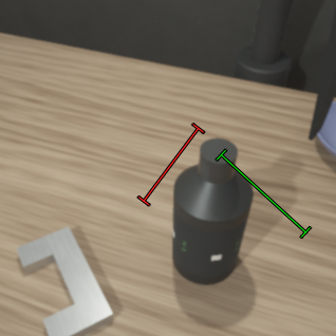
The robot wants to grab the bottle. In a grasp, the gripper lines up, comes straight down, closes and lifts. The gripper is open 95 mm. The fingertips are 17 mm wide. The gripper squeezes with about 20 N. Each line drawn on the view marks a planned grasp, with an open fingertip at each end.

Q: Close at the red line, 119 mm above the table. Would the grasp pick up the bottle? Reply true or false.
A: false
